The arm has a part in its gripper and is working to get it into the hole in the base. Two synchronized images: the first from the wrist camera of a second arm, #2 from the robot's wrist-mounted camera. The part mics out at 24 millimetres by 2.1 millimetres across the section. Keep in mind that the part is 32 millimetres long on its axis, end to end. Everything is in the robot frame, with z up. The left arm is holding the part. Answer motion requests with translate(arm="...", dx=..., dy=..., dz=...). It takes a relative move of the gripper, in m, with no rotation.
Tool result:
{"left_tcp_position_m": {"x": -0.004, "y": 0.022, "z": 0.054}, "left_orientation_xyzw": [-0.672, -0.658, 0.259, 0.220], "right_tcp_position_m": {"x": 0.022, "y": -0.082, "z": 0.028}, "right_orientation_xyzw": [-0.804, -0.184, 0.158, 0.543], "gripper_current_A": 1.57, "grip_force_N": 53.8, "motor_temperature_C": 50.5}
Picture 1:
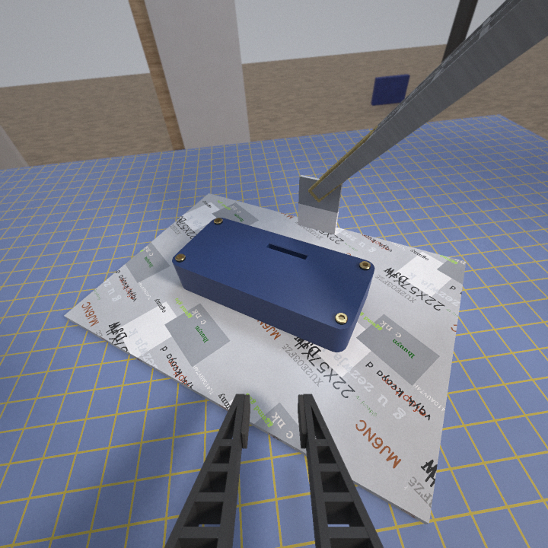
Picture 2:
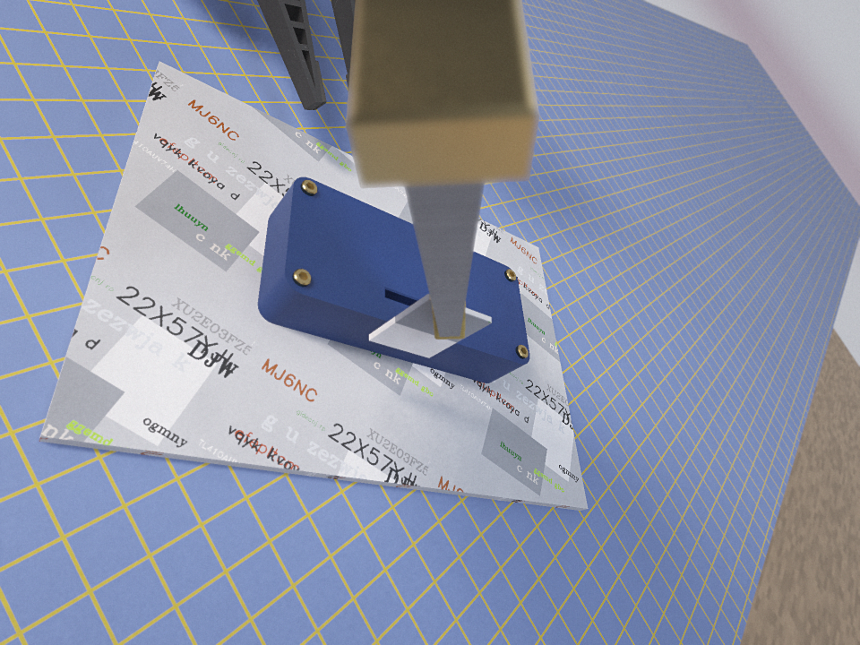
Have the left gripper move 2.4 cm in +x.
translate(arm="left", dx=0.024, dy=0.000, dz=0.000)
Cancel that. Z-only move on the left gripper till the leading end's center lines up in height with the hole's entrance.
translate(arm="left", dx=0.000, dy=0.000, dz=-0.003)
